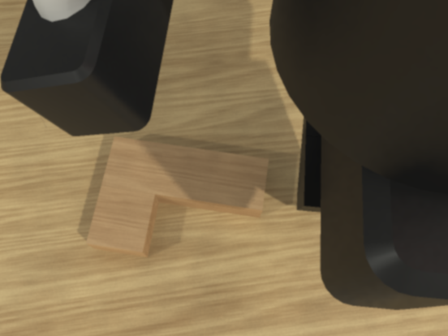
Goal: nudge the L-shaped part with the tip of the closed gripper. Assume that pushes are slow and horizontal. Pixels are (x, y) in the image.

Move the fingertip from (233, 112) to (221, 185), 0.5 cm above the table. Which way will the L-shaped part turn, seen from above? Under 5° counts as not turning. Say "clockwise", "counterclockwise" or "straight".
clockwise
